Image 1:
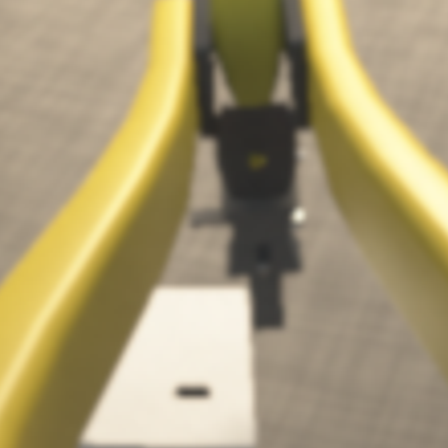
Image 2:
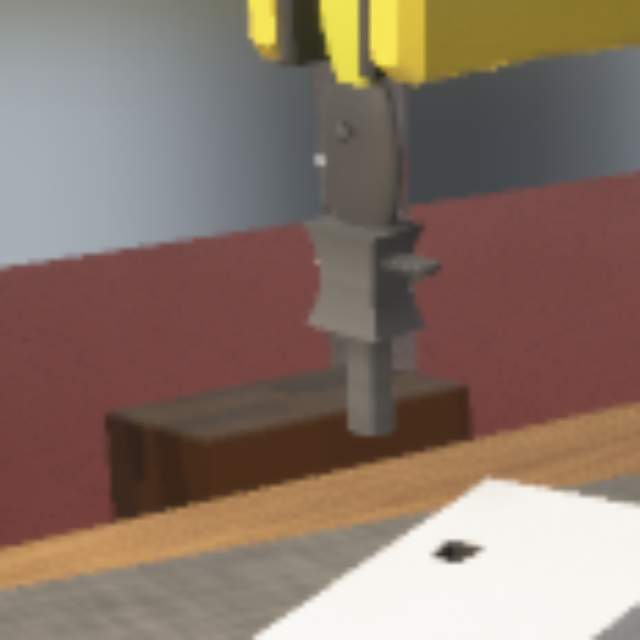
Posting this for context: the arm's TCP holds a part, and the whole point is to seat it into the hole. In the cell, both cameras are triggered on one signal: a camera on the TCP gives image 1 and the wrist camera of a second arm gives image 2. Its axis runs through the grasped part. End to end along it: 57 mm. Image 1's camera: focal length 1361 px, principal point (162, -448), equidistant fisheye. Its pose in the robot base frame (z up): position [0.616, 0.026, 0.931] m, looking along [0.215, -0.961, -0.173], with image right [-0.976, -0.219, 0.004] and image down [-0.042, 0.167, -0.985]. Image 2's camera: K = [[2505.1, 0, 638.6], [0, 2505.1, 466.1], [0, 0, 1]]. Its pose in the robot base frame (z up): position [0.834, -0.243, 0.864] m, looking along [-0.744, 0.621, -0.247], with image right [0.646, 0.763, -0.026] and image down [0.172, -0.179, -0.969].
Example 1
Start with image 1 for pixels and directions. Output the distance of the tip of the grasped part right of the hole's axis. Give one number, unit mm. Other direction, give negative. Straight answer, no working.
9.5
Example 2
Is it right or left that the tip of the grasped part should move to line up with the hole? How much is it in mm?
Left, 9.5 mm
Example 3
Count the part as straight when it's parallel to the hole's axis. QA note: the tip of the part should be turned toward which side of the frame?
Left
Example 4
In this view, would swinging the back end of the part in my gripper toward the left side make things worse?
Yes
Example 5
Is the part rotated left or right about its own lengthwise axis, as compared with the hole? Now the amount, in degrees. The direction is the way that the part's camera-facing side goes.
Hard to tell from this view: probably between 15° left and 22° right. A closer look or another angle would help.
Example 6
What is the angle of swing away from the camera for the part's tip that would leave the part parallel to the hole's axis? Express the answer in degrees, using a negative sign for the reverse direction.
-11
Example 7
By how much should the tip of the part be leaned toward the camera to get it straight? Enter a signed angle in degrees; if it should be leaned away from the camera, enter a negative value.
11°
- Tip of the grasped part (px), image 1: (268, 323)
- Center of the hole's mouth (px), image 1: (192, 391)
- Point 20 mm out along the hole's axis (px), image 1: (195, 262)
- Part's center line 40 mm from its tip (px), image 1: (250, 62)
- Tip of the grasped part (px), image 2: (369, 430)
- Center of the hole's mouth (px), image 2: (456, 551)
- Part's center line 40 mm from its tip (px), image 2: (357, 26)
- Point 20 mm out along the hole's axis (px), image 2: (412, 367)
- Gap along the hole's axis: 11.4 mm
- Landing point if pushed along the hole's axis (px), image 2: (395, 531)
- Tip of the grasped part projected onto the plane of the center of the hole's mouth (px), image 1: (265, 396)
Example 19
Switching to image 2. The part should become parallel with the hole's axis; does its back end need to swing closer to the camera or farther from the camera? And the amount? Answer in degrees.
Closer, 3°
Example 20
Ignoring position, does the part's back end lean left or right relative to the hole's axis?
Right
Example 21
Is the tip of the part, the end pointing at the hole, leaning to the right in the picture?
No
